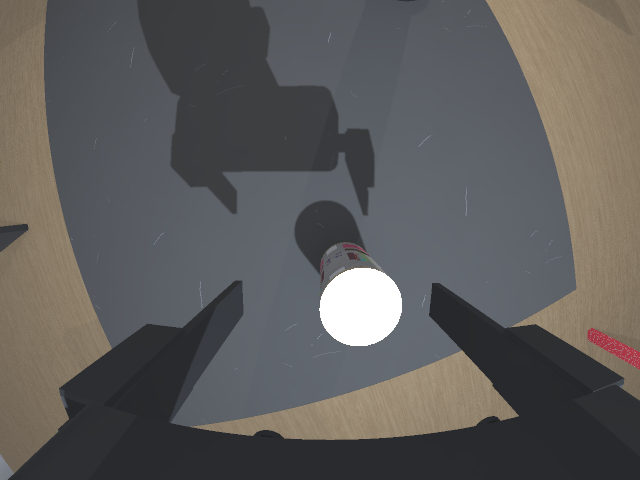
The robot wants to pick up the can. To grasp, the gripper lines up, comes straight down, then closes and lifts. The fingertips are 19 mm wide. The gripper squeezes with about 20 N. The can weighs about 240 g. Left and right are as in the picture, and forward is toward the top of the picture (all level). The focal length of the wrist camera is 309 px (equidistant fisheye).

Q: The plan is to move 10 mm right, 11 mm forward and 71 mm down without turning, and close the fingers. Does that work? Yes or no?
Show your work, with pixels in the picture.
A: Open fingertips: [278, 255] and [412, 257]
Their height above the table: 92 mm
Way in: clear.
The fingers overlap it by 42 mm from their tips.
They only catch its edge, so the first finger pushes it aside.
Answer: No
